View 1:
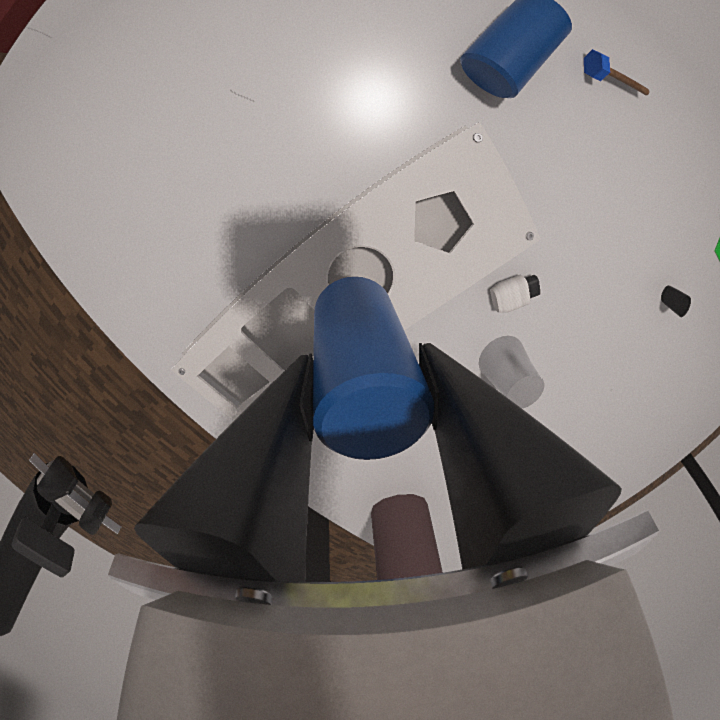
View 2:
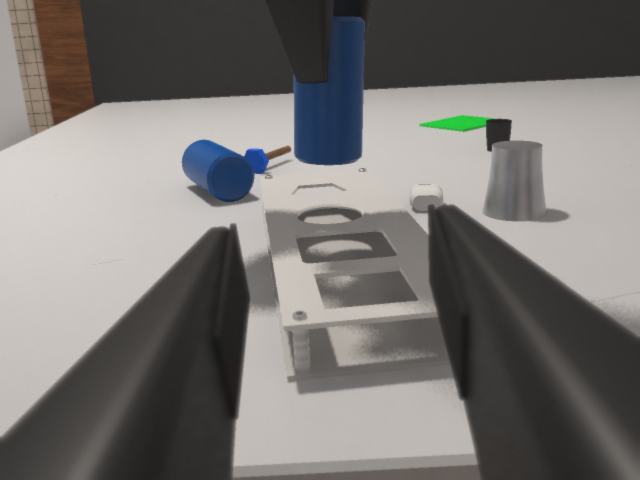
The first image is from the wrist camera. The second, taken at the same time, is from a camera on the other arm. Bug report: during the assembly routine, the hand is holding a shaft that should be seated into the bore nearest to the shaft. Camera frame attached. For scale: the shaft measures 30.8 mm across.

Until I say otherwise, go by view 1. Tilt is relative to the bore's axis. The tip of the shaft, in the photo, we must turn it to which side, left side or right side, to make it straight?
right
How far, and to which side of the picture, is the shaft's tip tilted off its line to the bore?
2° to the left
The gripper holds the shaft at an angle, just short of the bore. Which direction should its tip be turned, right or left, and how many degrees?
Right, 2 degrees
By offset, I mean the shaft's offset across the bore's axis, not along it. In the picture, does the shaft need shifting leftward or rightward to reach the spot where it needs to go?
It needs shifting rightward.
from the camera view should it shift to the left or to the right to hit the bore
to the right
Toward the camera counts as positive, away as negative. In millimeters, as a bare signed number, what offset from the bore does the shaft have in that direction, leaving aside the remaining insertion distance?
-2.7
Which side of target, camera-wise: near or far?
Far.
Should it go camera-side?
Yes.
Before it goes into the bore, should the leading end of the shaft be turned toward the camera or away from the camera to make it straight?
away
